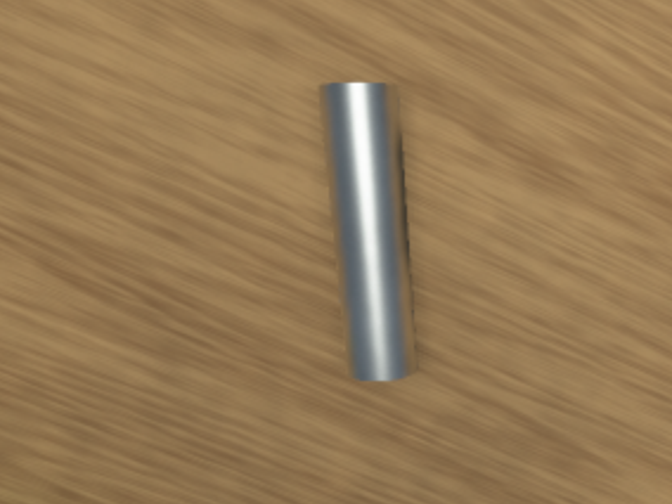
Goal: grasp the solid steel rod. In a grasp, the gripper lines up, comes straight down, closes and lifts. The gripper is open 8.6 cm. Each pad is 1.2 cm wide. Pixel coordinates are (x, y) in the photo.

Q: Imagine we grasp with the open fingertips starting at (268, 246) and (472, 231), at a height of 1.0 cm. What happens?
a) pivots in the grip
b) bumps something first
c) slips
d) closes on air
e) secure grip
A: e
